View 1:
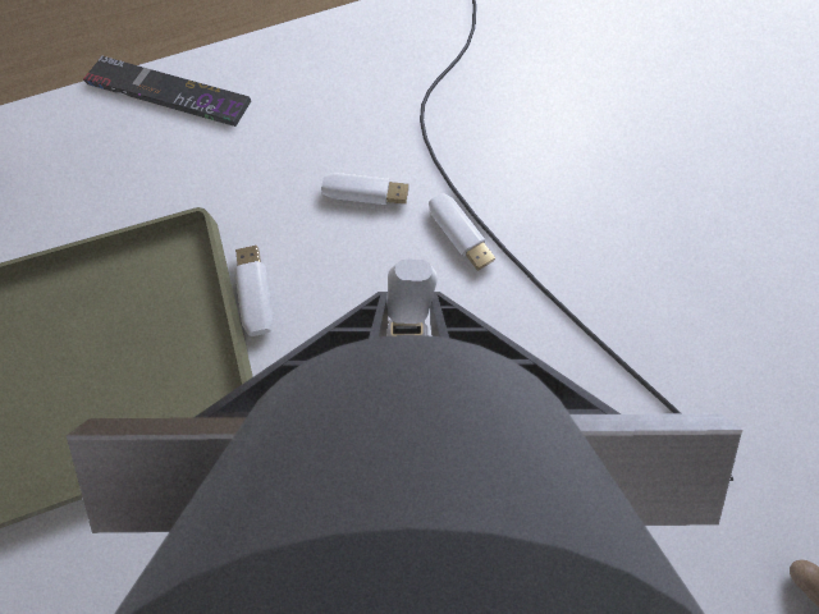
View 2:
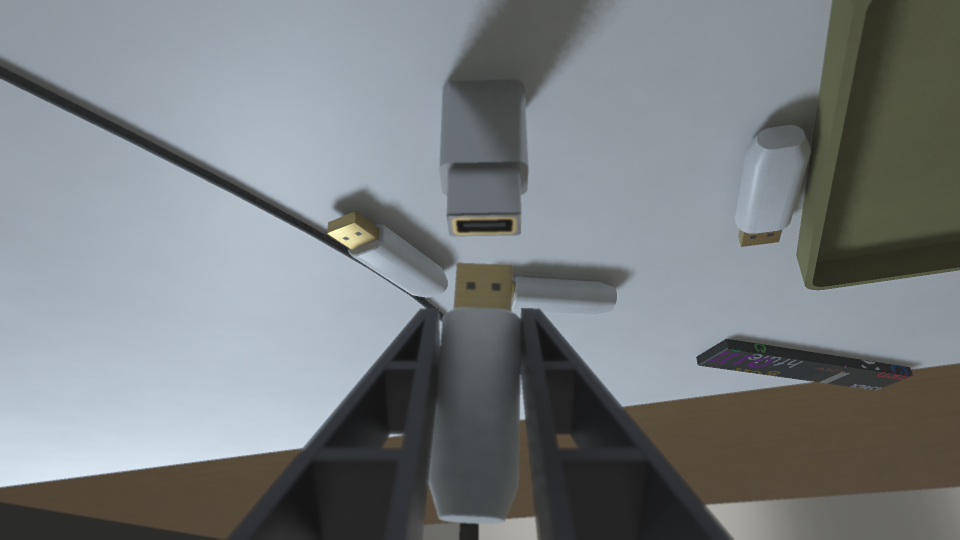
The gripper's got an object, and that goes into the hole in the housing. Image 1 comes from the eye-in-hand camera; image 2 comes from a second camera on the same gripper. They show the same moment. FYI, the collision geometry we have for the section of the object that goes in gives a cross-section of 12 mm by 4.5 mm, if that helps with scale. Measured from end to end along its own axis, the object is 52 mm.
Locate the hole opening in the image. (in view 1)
(406, 328)
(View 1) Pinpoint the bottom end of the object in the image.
(406, 320)
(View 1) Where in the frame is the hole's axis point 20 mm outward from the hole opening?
(406, 314)
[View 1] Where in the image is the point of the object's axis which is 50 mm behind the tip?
(413, 271)
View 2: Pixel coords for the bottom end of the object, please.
(484, 268)
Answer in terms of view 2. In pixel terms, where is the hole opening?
(484, 225)
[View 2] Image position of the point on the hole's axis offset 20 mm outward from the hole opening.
(484, 305)
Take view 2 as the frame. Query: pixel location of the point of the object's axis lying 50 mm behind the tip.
(472, 510)
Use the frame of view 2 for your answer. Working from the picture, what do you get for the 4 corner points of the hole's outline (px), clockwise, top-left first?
(455, 219), (512, 218), (512, 231), (457, 232)
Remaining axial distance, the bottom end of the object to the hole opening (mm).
11 mm
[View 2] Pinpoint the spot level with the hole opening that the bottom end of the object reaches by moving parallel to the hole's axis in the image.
(484, 225)
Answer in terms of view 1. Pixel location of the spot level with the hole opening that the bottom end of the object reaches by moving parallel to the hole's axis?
(406, 328)
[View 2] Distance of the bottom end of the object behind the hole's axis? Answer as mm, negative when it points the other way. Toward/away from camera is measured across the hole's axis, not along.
0
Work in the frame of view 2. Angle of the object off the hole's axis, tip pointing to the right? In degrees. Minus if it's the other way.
2.8
